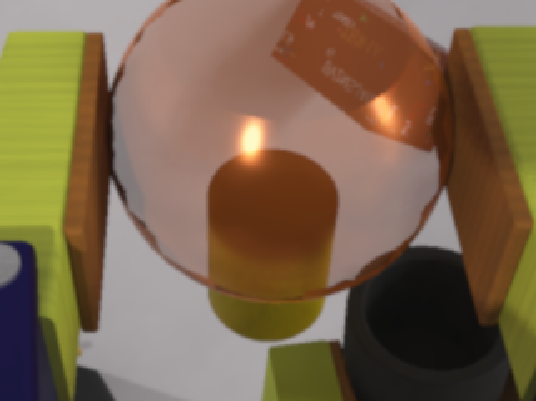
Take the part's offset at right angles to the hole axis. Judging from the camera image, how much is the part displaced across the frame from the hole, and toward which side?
24.0 mm toward the left

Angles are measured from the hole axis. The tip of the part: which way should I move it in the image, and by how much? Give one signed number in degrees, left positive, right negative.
-2°

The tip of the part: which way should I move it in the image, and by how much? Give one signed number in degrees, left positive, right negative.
-2°
